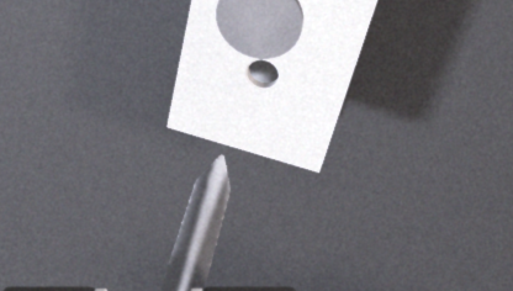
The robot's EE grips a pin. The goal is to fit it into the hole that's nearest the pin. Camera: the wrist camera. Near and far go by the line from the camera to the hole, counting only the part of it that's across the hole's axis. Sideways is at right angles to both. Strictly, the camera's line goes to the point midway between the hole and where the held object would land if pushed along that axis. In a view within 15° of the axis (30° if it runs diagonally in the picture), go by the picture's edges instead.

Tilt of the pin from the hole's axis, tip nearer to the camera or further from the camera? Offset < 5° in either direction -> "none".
none
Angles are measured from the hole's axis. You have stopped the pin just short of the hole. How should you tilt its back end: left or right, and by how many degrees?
Left, 3°
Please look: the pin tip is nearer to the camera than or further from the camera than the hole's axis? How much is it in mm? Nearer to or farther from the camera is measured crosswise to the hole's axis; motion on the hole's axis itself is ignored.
4 mm nearer
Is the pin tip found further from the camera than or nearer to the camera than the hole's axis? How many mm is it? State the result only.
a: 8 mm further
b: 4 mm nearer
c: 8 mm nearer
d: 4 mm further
b
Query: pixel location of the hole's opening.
(262, 75)
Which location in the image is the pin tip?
(221, 156)
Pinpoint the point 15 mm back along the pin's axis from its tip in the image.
(201, 225)
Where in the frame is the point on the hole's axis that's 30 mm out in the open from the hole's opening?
(222, 177)
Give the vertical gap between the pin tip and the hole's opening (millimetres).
30
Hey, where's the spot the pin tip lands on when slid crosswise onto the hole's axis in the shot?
(221, 179)
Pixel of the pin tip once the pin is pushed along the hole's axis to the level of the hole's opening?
(263, 55)
